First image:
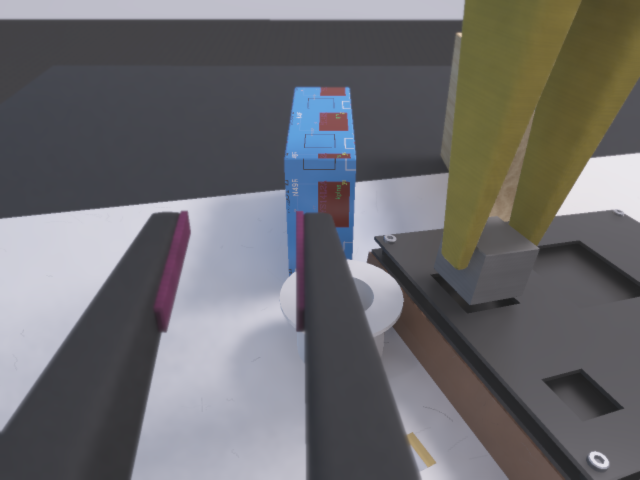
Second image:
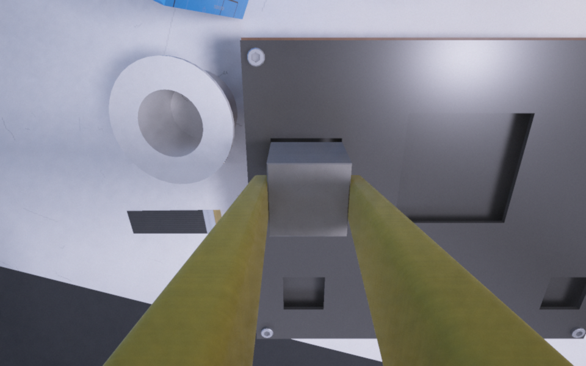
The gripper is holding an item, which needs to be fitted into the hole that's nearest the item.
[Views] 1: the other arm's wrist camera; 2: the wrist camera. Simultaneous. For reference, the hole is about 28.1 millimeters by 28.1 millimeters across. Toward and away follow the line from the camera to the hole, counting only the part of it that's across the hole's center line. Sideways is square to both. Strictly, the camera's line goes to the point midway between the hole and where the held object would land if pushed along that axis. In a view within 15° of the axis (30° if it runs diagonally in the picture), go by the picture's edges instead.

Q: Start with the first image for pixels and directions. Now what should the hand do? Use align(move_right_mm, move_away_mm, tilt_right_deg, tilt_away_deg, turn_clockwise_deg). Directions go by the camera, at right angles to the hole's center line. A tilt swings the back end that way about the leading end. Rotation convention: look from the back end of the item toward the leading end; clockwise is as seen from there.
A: align(0.0, 0.0, 0, 0, 0)

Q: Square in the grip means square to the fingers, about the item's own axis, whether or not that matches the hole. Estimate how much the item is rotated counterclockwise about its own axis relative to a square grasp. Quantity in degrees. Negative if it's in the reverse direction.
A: 0
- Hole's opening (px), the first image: [474, 288]
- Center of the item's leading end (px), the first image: [476, 282]
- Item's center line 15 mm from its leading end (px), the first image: [485, 253]
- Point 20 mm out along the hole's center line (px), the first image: [487, 249]
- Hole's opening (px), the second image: [305, 171]
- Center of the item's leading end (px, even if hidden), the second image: [306, 174]
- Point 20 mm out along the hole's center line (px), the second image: [307, 192]
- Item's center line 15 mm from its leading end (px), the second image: [307, 190]
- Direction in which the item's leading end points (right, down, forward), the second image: [0.00, -0.39, 0.92]
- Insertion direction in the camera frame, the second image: [0.00, -0.39, 0.92]
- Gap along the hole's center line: 3.4 mm
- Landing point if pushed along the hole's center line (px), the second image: [305, 171]
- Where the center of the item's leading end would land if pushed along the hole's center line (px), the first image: [474, 288]
